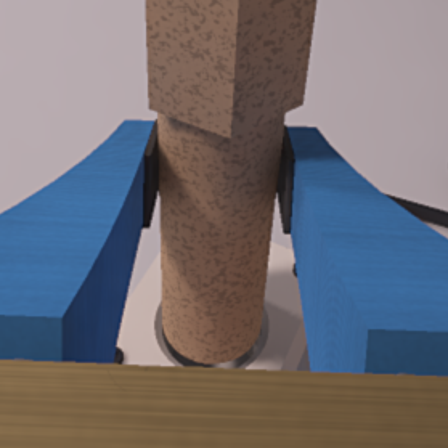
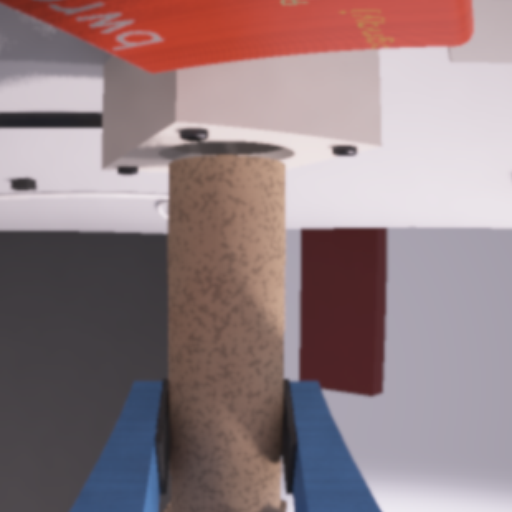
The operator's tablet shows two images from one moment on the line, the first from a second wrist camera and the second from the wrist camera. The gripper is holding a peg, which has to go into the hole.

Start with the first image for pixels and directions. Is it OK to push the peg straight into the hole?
Yes. It's lined up and straight, so guide it straight in.
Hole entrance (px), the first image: (211, 322)
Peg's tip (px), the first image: (211, 316)
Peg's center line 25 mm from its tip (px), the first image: (214, 256)
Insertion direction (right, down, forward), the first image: [-0.03, 0.80, 0.59]
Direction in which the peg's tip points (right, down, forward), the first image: [-0.04, 0.80, 0.59]
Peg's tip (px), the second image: (227, 165)
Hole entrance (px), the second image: (226, 153)
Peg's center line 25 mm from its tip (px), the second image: (226, 276)
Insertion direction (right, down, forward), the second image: [0.00, -0.98, -0.19]
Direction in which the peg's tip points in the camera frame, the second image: [0.00, -0.98, -0.19]
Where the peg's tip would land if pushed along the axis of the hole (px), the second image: (227, 153)
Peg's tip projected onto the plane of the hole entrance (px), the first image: (211, 322)
